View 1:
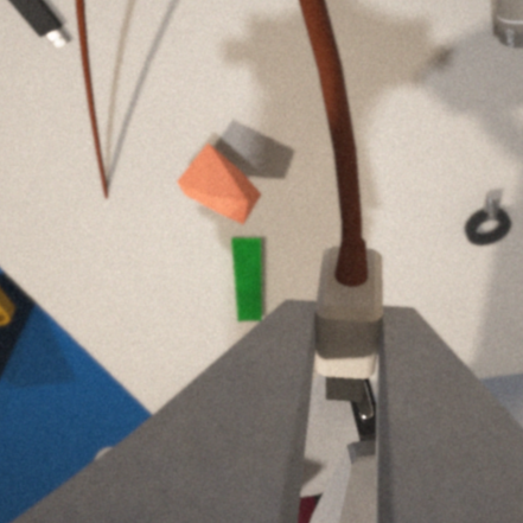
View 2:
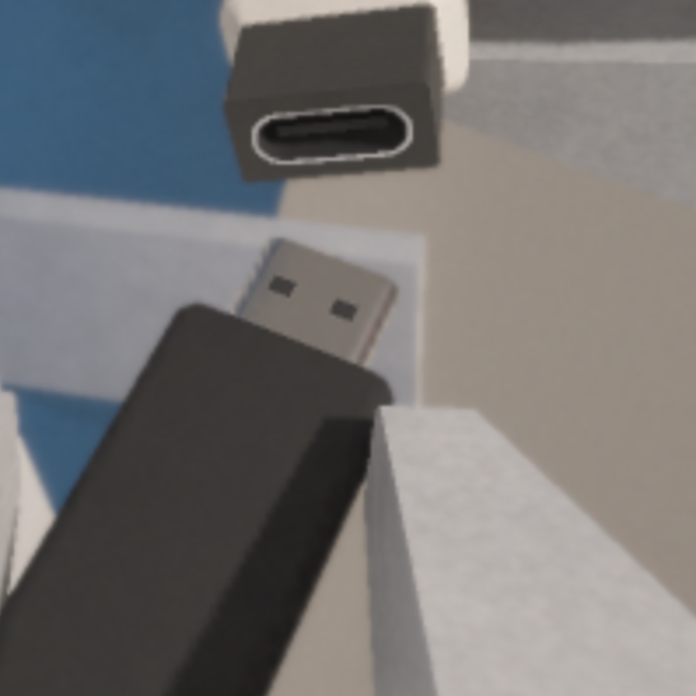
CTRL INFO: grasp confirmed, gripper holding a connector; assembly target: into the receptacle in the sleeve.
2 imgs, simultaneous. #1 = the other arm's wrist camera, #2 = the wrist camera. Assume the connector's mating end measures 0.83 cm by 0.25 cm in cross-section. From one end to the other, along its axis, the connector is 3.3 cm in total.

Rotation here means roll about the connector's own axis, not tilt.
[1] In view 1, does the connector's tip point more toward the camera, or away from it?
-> toward

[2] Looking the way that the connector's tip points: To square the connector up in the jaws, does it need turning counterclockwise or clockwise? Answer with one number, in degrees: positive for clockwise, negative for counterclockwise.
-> 1
